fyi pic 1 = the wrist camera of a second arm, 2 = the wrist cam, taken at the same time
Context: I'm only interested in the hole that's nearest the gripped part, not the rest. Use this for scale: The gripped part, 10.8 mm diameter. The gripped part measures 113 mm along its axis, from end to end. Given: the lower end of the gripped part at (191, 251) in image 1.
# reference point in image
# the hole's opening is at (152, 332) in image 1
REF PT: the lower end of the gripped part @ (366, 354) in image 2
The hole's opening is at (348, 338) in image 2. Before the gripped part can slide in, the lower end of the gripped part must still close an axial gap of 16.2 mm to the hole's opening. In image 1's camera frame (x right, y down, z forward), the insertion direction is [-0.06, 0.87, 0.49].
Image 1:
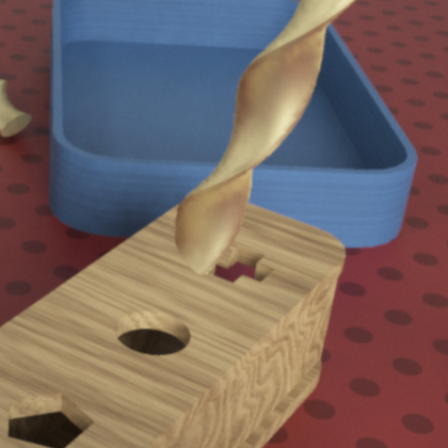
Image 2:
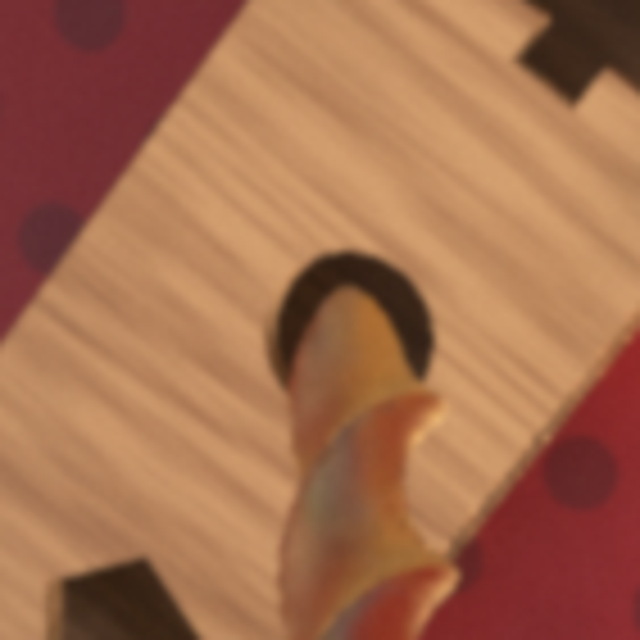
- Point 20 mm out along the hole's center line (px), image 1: (164, 234)
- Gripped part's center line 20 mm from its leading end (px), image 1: (236, 164)
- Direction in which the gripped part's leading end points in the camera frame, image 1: [-0.28, 0.71, 0.65]
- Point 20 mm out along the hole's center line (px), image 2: (283, 374)
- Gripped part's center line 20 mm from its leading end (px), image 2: (367, 463)
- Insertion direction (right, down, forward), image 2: [0.22, -0.21, 0.95]
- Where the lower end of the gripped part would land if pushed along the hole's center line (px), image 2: (414, 326)
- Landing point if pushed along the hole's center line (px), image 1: (180, 330)

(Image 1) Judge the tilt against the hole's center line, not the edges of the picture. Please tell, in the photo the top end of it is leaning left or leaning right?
right

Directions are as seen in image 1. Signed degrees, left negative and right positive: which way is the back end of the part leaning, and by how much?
+15°

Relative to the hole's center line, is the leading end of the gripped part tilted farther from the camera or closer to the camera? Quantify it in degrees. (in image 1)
11 degrees farther

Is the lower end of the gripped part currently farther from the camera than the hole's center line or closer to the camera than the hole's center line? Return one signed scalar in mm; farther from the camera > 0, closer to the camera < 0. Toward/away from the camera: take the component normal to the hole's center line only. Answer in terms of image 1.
1.9

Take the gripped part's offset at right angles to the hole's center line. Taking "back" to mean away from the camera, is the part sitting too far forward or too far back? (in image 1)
too far back

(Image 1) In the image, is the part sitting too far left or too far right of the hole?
Right

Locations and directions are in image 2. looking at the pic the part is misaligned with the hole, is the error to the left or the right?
to the right
